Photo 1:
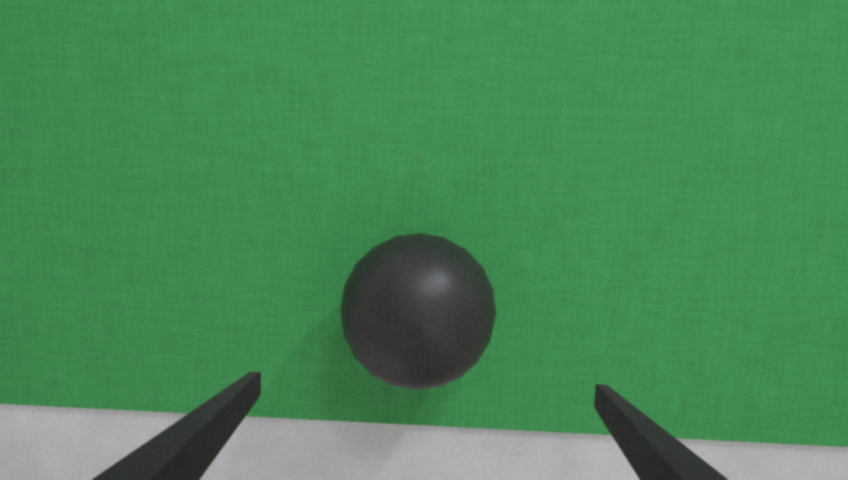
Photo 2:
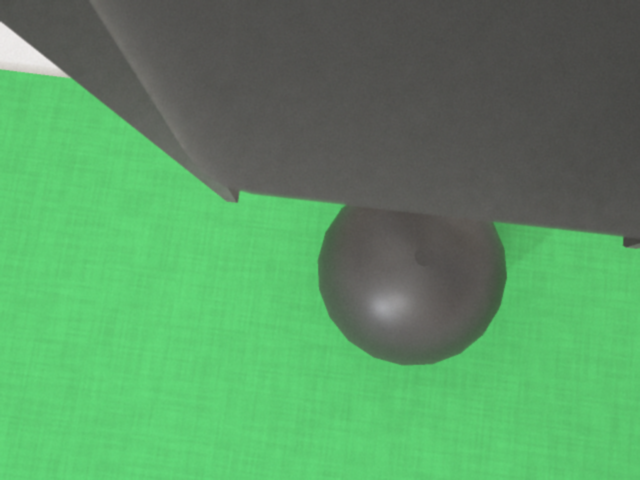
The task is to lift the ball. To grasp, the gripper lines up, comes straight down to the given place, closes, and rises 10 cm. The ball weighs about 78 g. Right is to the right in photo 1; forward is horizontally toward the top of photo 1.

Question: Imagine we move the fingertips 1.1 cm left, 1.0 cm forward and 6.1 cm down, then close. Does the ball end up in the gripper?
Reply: Yes

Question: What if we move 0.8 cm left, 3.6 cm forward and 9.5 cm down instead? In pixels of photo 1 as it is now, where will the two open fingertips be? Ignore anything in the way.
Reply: [309, 224] and [515, 231]

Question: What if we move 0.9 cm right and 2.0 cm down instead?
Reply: [310, 358] and [604, 369]
